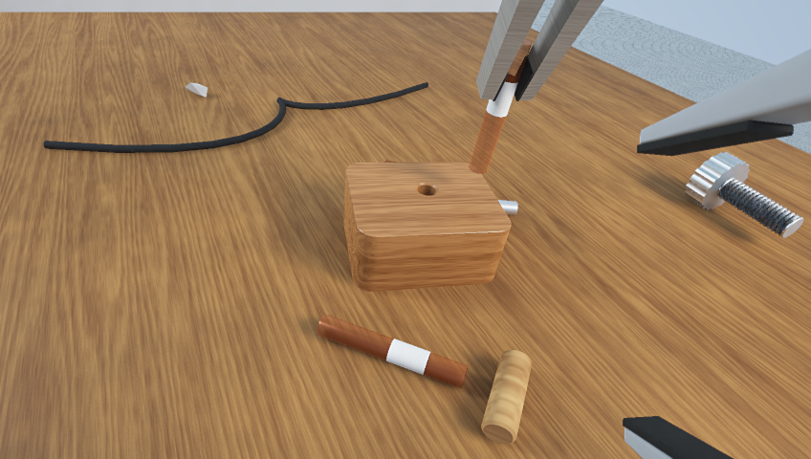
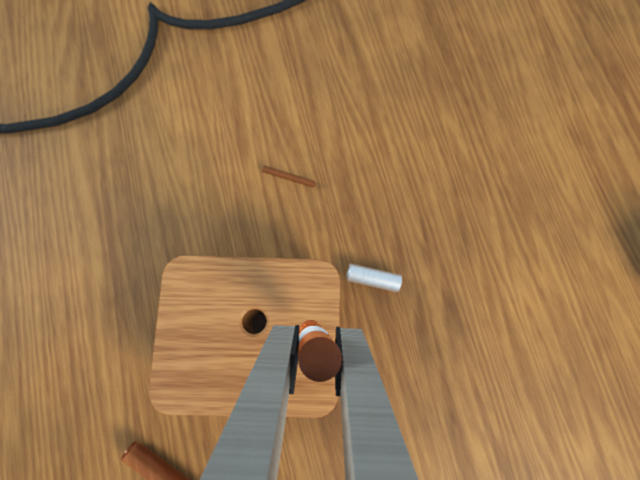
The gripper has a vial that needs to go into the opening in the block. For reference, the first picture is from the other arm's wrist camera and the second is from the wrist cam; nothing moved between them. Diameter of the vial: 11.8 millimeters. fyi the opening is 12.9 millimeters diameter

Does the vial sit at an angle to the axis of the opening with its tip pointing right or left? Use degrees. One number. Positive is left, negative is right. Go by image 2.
2
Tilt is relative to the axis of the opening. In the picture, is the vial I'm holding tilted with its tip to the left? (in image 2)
Yes
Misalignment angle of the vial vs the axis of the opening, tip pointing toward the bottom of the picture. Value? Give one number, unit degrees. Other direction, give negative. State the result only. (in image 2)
-5
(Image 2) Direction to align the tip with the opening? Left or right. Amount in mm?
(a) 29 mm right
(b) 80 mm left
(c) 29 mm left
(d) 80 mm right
c
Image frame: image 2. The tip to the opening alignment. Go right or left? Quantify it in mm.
left, 29 mm
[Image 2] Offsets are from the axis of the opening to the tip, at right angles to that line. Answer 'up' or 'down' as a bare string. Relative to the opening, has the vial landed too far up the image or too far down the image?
down
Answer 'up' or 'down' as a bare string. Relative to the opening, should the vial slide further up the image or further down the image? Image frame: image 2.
up
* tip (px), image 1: (477, 169)
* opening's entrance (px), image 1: (426, 188)
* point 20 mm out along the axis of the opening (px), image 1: (431, 161)
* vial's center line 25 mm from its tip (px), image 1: (489, 134)
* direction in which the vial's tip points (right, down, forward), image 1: [-0.16, 0.73, 0.67]
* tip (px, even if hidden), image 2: (310, 332)
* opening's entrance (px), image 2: (254, 321)
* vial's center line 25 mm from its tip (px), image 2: (312, 338)
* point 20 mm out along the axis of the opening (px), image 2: (248, 320)
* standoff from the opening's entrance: 17 mm
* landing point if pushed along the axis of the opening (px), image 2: (310, 332)
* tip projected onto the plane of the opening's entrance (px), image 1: (471, 192)
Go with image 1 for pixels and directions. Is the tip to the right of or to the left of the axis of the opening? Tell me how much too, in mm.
right, 29 mm
